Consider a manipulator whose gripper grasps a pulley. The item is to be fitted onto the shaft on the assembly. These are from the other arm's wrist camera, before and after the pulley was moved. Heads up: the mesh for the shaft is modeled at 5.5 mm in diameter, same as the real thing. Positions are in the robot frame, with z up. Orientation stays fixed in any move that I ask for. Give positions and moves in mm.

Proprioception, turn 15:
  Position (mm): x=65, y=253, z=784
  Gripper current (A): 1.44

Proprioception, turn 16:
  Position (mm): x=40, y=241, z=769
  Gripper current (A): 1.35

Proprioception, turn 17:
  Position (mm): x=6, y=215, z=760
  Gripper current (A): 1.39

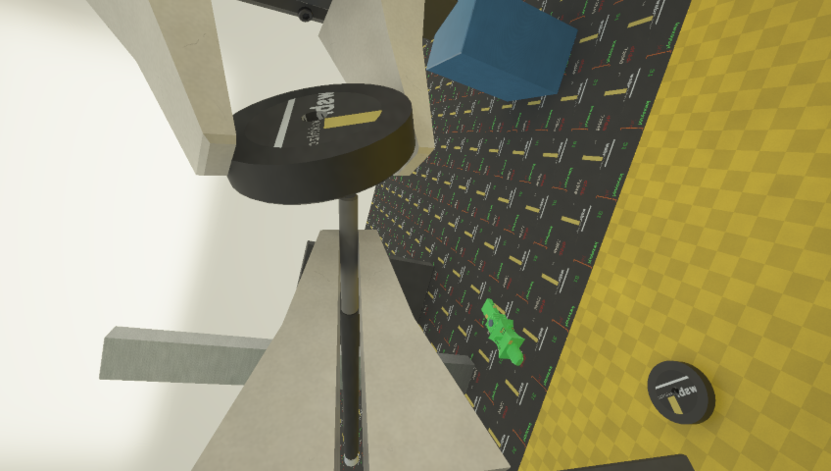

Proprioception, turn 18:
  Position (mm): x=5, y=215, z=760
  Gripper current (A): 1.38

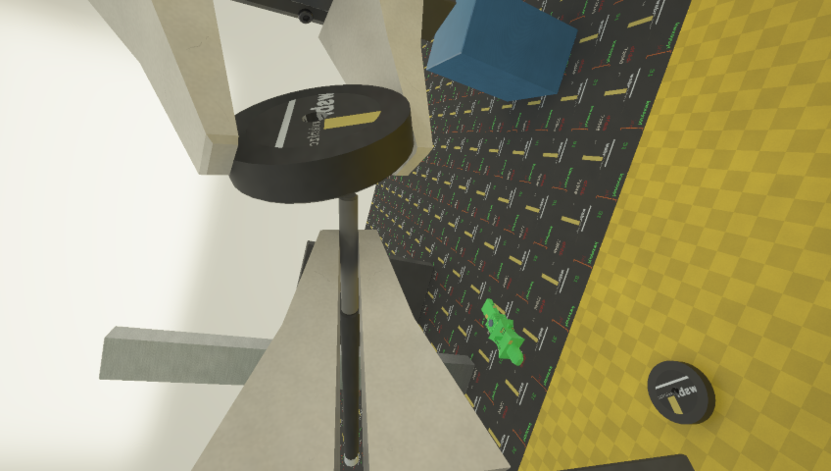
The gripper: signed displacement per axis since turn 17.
x=-1, y=0, z=0
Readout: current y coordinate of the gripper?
215
